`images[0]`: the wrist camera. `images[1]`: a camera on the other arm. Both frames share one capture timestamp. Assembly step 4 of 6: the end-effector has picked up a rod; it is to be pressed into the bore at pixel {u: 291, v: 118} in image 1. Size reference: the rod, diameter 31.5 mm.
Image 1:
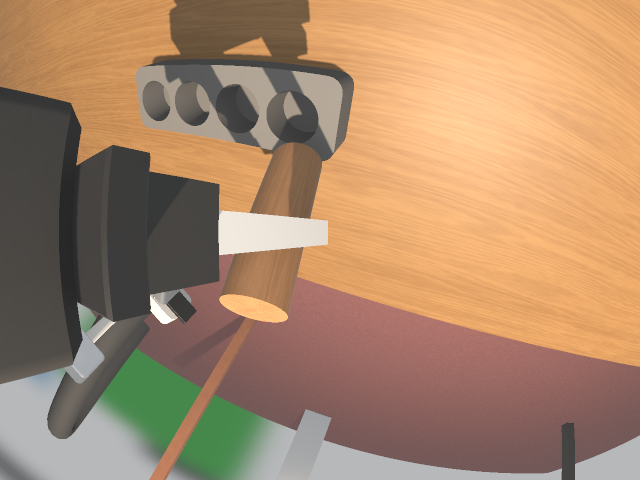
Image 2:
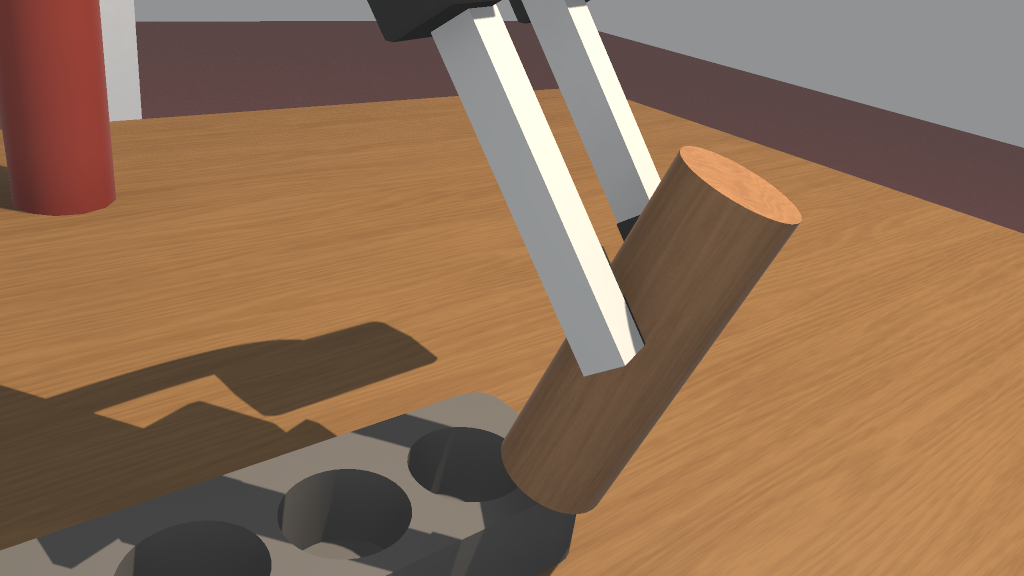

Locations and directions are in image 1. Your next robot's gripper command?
Swing the rod's rear end 9.0 degrees to the left and 16.6 degrees toward the top of the picture, pivoting on its tip. Move the rod 7.2 mm to the left and 25.7 mm toward the top of the picture. Then push it straight in.
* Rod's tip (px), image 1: (297, 162)
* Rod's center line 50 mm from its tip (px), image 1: (277, 226)
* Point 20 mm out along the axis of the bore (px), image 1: (277, 127)
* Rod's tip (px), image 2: (552, 468)
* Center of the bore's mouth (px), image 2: (466, 462)
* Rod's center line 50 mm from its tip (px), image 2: (640, 334)
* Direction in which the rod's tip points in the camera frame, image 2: [-0.42, 0.78, 0.46]
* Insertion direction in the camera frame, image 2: [-0.12, 0.90, 0.42]
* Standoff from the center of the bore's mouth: 10.1 mm
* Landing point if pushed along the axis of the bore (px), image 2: (547, 497)
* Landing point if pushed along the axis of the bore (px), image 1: (303, 156)
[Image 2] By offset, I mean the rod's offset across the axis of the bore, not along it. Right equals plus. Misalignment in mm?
24.5 mm
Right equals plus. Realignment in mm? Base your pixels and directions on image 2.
-24.5 mm
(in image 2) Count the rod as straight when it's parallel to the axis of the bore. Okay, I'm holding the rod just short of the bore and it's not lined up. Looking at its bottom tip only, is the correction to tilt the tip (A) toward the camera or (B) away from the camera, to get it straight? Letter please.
A
